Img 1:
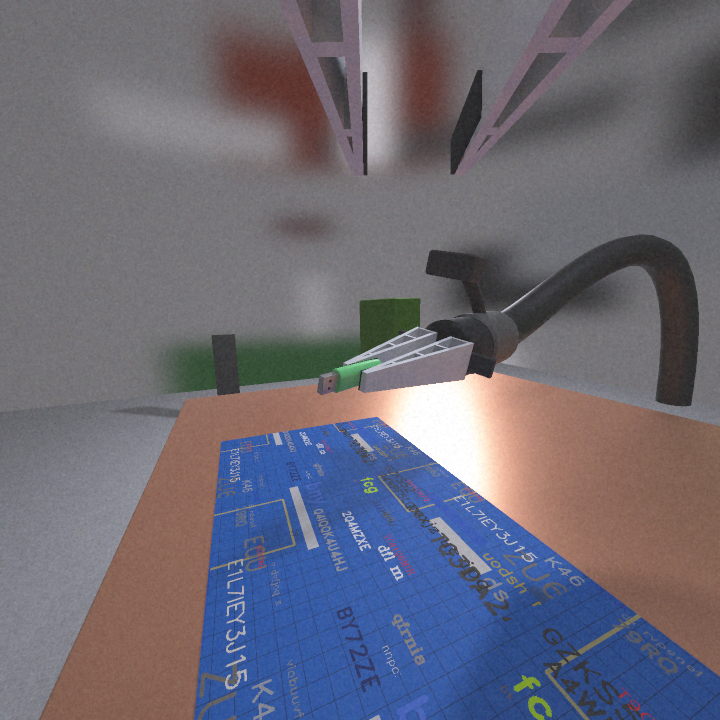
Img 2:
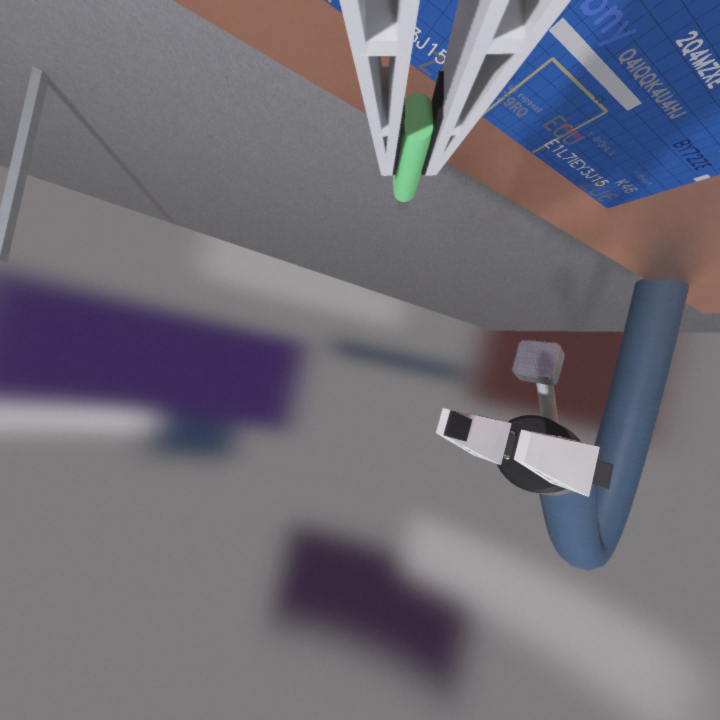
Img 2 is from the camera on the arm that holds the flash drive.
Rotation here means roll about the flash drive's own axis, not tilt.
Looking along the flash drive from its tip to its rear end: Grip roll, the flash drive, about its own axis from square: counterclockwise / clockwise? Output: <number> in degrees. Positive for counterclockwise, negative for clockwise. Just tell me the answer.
-4
